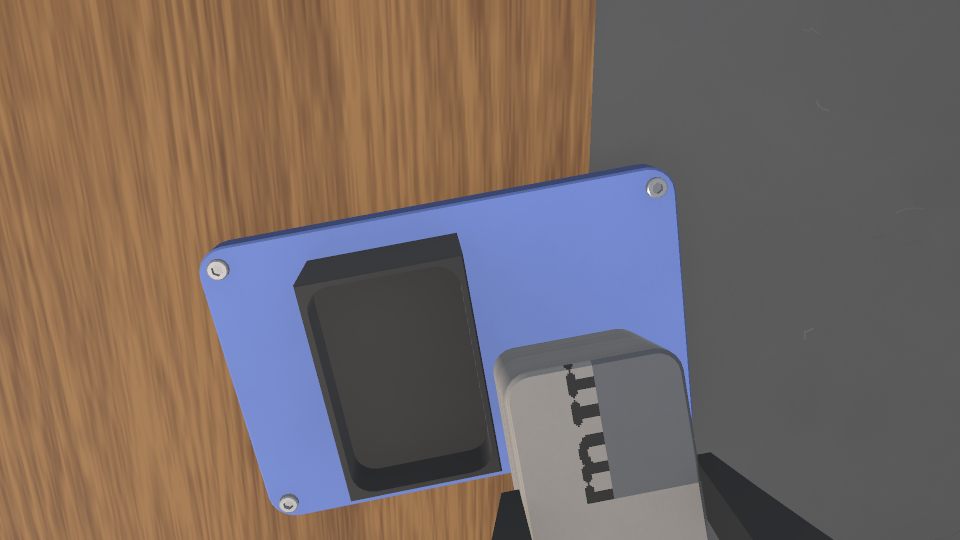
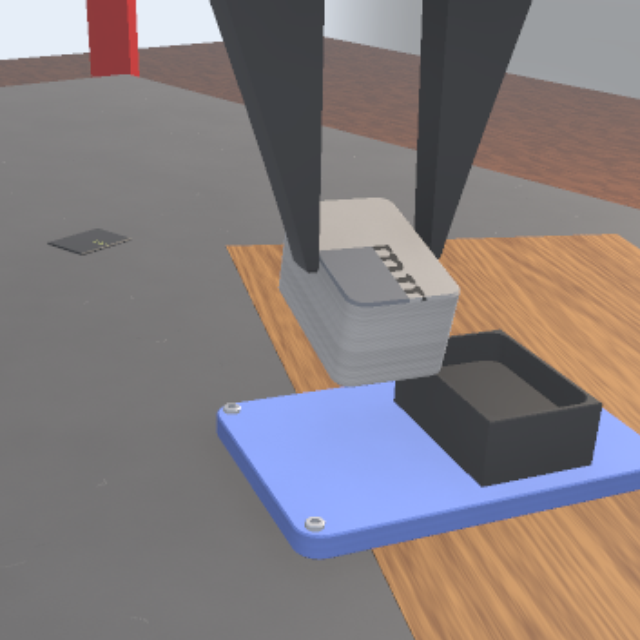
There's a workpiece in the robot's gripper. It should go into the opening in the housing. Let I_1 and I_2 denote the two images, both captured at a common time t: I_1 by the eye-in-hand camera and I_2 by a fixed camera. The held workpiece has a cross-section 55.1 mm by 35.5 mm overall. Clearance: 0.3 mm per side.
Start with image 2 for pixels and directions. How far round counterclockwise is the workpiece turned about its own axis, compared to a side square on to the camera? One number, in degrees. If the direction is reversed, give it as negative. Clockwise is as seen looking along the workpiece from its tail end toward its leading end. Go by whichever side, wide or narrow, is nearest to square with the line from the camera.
28
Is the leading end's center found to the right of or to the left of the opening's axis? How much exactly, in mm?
44.2 mm left
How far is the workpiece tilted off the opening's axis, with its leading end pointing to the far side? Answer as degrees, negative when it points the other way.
12
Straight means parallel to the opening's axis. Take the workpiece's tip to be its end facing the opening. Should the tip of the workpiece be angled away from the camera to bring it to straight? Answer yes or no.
no
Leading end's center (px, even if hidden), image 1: (582, 450)
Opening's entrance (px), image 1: (403, 384)
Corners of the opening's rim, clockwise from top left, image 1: (301, 291), (456, 262), (495, 467), (355, 495)
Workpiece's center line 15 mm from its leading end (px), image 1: (597, 472)
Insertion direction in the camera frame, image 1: [-0.09, -0.30, 0.95]
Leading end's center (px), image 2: (357, 328)
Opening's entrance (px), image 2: (495, 371)
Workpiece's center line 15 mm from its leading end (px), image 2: (364, 287)
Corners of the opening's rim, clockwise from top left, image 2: (404, 343), (499, 331), (595, 401), (491, 419)
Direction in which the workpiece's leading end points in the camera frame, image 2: [-0.16, 0.74, 0.65]
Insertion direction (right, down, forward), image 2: [-0.06, 0.88, 0.48]
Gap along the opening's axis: 11.1 mm
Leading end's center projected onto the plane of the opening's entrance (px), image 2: (355, 360)
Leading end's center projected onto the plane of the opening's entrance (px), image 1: (571, 427)
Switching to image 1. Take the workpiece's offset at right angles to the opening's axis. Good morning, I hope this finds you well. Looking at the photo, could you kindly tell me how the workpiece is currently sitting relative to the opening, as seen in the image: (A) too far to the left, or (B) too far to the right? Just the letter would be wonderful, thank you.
B
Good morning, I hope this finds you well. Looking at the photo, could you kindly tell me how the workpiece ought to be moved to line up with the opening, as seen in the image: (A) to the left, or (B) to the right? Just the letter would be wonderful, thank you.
A
